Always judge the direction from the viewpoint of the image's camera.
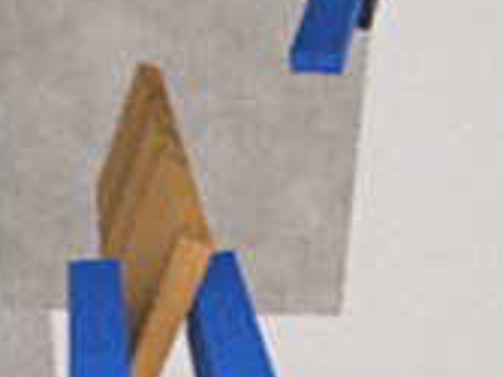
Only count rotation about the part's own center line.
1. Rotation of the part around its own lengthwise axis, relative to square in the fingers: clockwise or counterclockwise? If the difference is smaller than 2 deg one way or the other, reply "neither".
Clockwise

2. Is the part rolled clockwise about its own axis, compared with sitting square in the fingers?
Yes
